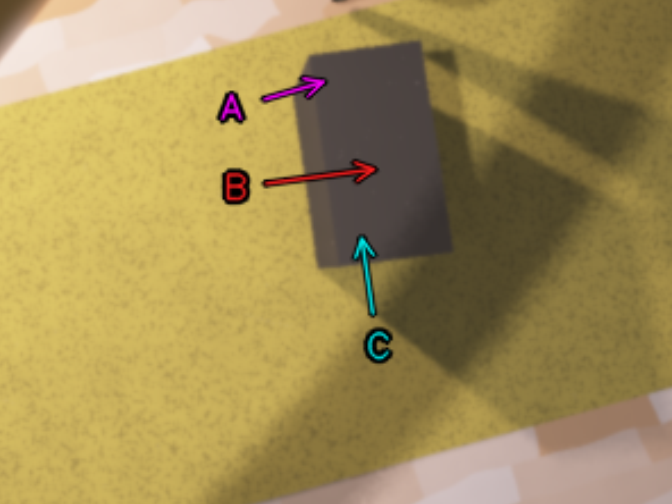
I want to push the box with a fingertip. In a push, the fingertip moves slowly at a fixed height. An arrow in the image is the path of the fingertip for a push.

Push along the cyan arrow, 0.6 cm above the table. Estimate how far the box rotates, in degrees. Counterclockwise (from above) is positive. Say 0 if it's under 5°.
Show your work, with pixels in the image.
The push goes from (372, 313) to (361, 238).
In the image, it goes mostly up.
The center of mass is at (364, 164). Projected to the push's height, it's at (353, 172).
The push's line passes through the center of mass.
Pushing up, through the center of mass, slides it with almost no turn.
Answer: 0
